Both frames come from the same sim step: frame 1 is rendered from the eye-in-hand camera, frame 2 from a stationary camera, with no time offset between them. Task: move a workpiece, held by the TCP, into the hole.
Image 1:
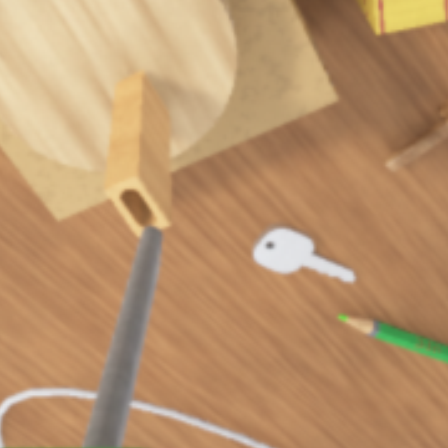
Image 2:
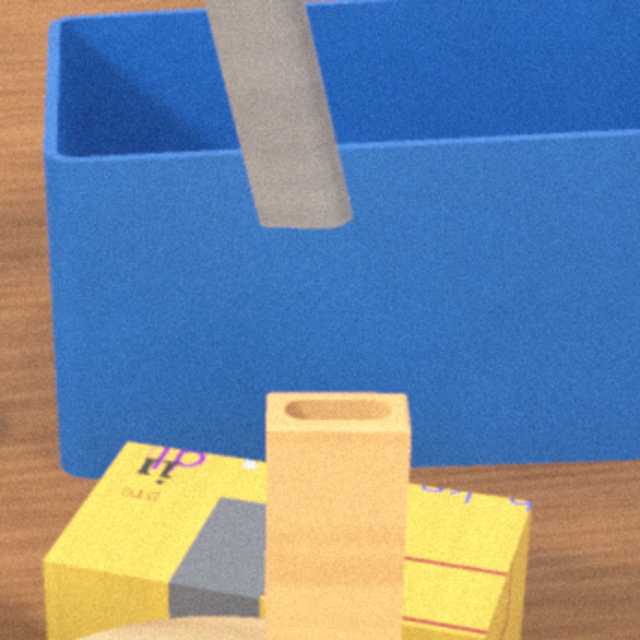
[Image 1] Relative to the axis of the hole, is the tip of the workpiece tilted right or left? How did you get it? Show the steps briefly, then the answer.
Tip at [150, 251]
30 mm back along its center line: [125, 352]
If it were straight, that would be at [148, 384]
The difference has a component of 23.2 px left
At about 6.77 px/mm, that's 23.2 / 6.77 = 3.4 mm
Its back end leans asin(3.4 / 30) = 7° that way, so its tip points right
Final answer: Right

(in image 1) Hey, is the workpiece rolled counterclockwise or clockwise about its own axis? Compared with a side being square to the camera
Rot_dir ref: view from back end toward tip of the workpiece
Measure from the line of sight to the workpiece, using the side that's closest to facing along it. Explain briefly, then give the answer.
Across its tip, its midline runs from [139, 249] to [161, 252]
Square to the camera, that would run from [140, 248] to [161, 254]
So it's rolled about 7° counterclockwise
Final answer: Counterclockwise

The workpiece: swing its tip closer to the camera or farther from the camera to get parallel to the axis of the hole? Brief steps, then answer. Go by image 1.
Tip at [150, 251]
30 mm back along its center line: [125, 352]
If it were straight, that would be at [148, 384]
The difference has a component of 26.3 px closer to the camera
At about 4.5 px/mm, that's 26.3 / 4.5 = 5.8 mm
Its back end leans asin(5.8 / 30) = 11° that way, so its tip points farther from the camera
Final answer: Closer

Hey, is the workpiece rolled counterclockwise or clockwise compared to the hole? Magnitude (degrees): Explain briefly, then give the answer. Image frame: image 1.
Across its tip, its midline runs from [139, 249] to [161, 252]
Matched to the hole, that would run from [141, 254] to [160, 247]
So it's rolled about 33° clockwise
Final answer: Clockwise, 33°

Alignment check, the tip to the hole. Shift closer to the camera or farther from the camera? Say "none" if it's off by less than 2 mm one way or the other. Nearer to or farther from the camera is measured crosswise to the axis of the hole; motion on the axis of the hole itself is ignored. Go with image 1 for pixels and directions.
Farther

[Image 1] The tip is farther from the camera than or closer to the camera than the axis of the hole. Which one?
Closer

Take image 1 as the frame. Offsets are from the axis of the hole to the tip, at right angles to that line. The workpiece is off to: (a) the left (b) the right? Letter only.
b

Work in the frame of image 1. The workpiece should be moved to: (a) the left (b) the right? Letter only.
a

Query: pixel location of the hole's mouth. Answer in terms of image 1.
[138, 208]

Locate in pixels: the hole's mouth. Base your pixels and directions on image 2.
[337, 409]

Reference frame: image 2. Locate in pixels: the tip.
[305, 219]

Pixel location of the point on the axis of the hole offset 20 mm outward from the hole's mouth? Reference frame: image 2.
[342, 235]

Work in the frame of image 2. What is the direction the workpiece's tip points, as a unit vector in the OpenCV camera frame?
[0.30, 0.85, 0.44]

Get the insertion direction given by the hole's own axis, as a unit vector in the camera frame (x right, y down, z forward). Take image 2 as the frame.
[0.08, 0.87, 0.49]

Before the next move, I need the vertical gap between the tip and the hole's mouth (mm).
19.7 mm

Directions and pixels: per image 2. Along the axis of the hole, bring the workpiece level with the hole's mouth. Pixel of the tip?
[302, 387]

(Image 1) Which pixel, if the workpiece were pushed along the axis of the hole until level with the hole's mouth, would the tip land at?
[151, 187]
